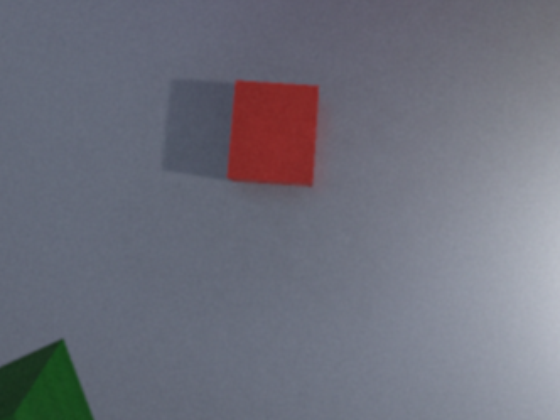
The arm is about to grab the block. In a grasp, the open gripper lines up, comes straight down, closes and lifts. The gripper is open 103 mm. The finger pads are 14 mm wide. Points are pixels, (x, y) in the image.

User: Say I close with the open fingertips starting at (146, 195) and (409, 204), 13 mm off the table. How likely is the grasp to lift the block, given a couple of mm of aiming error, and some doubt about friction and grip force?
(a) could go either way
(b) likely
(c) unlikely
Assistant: a
